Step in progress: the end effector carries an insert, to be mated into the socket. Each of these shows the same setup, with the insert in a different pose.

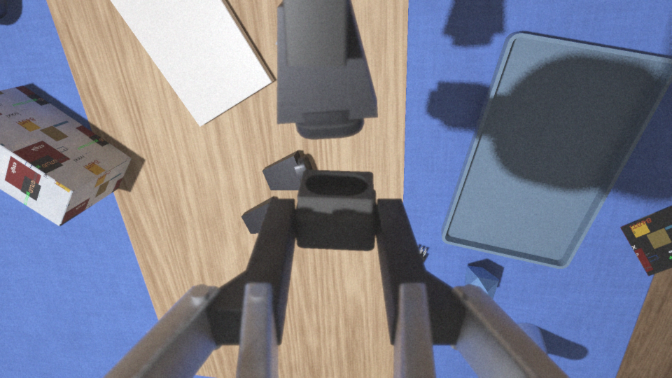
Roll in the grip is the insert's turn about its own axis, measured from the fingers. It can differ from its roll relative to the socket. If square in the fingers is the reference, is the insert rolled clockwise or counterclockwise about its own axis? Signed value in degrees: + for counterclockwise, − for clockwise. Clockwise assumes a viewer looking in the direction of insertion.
-1
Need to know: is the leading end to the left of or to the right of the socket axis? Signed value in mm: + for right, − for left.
-2.0
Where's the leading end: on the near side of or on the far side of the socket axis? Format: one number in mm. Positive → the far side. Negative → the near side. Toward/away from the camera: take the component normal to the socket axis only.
-0.8

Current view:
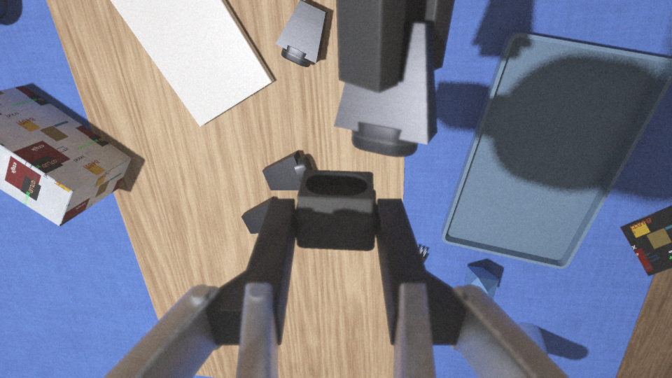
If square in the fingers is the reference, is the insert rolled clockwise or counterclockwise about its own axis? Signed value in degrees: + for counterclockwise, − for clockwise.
18
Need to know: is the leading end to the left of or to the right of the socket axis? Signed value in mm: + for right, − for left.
15.7
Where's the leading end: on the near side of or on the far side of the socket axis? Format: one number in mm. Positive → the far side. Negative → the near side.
-1.4

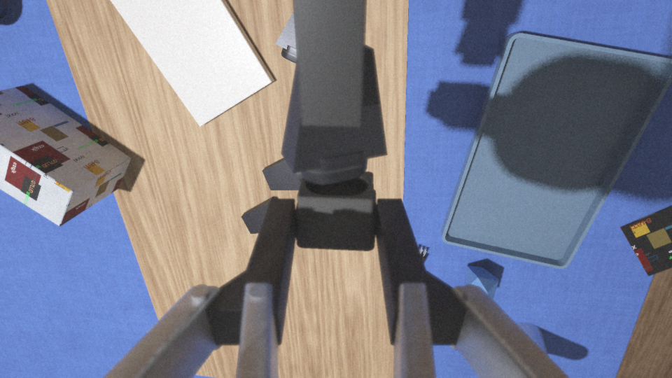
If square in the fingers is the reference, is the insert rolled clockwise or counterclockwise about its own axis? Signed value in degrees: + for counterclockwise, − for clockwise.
27
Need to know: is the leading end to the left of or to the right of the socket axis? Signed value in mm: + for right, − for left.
-1.0
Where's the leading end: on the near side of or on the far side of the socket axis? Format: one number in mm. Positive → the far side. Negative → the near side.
-9.6

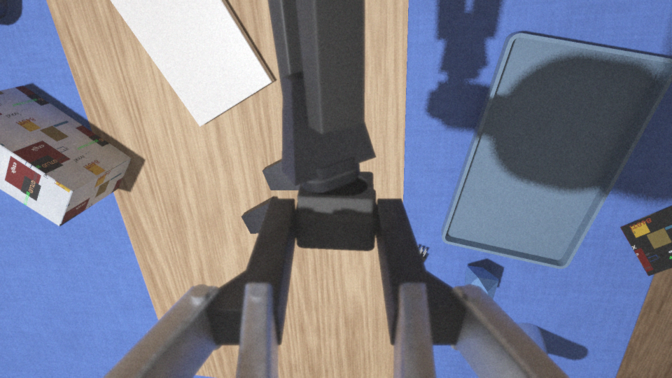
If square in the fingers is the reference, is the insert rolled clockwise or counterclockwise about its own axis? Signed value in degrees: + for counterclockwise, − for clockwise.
-3
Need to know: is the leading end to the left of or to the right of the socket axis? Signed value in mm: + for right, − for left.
-2.0
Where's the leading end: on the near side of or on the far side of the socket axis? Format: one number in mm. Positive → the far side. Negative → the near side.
0.2

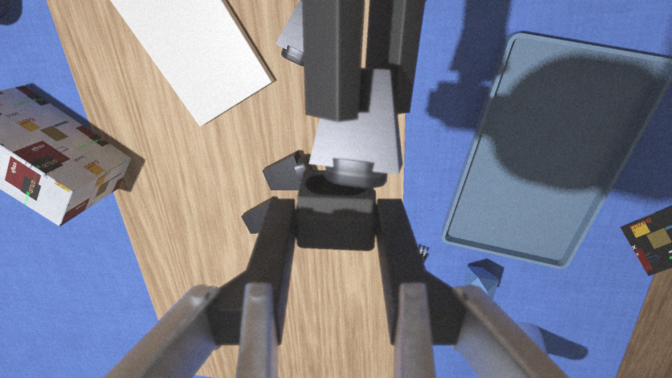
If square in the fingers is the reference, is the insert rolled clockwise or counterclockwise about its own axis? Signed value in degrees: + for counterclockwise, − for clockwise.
31
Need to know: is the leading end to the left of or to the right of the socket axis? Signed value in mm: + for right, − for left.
6.8
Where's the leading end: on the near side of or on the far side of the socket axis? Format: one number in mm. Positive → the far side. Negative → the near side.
-0.6

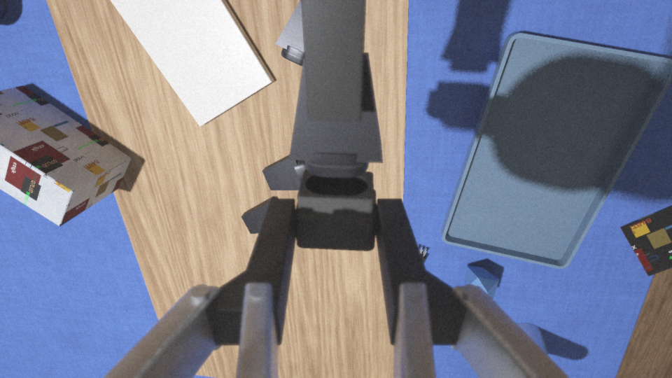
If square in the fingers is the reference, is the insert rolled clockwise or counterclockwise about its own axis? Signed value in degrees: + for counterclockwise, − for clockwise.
0
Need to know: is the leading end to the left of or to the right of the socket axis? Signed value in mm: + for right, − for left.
0.0
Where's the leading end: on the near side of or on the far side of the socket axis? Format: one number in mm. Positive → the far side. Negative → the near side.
0.0

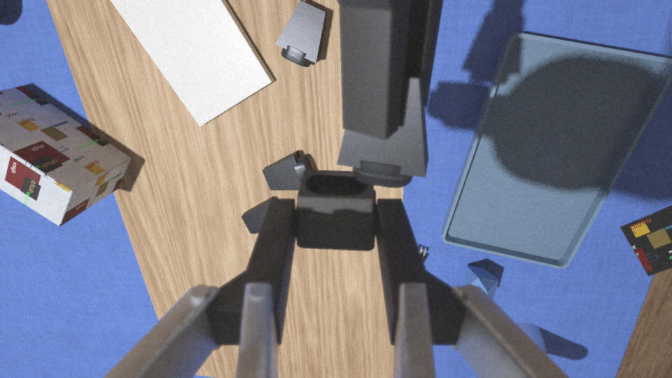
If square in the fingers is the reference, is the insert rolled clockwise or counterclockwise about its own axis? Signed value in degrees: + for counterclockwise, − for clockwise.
17
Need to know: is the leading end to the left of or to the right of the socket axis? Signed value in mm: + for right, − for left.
16.4
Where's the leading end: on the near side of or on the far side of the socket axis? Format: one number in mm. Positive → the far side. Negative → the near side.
4.6
